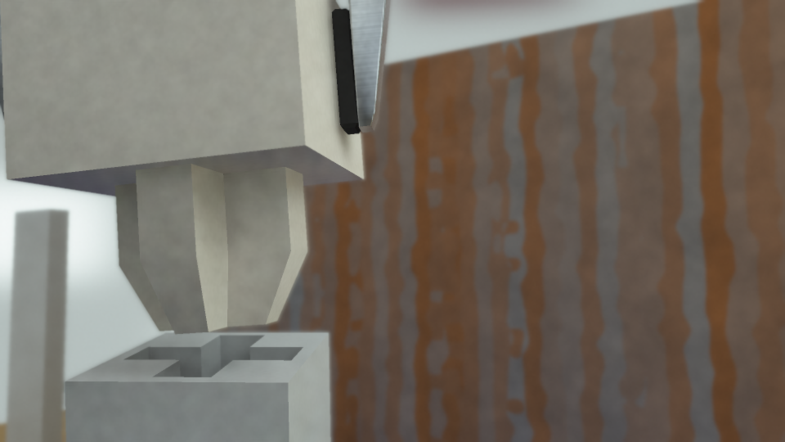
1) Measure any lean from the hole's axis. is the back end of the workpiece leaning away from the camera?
yes
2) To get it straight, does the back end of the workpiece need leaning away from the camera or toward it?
Toward the camera
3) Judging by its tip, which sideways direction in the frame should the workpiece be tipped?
Left
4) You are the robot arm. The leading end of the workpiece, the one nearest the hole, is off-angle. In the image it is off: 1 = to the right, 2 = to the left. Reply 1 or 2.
1
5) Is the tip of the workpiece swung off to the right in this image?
Yes.
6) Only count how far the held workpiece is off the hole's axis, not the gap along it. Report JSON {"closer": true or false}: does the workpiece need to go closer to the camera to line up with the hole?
{"closer": false}
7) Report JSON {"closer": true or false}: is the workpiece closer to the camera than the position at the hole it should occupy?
{"closer": true}
